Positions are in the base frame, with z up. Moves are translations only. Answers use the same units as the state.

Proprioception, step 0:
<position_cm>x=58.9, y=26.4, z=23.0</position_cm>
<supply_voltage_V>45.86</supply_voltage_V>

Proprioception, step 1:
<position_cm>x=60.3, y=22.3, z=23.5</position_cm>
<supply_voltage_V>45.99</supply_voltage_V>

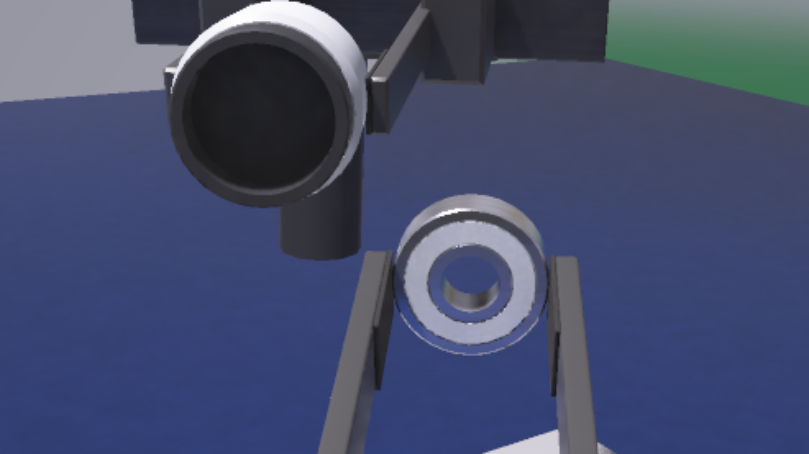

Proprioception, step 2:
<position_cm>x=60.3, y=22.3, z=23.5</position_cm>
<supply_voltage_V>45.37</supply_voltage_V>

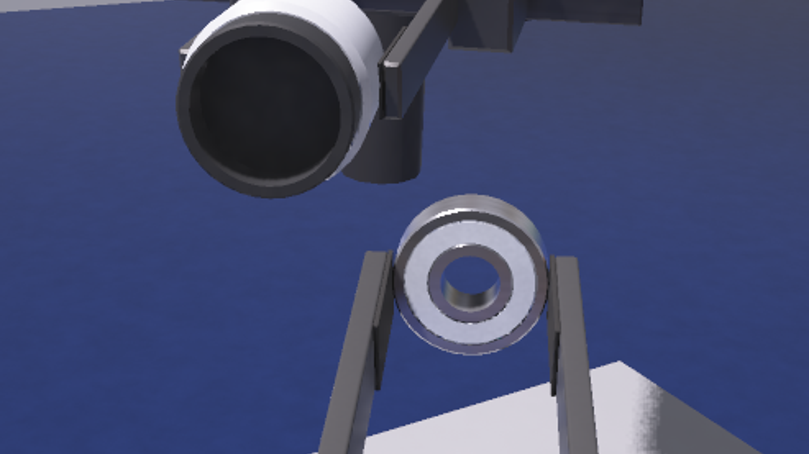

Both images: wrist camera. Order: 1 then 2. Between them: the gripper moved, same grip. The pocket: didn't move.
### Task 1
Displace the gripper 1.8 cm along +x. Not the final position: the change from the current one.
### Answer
x=1.8, y=0.0, z=0.0
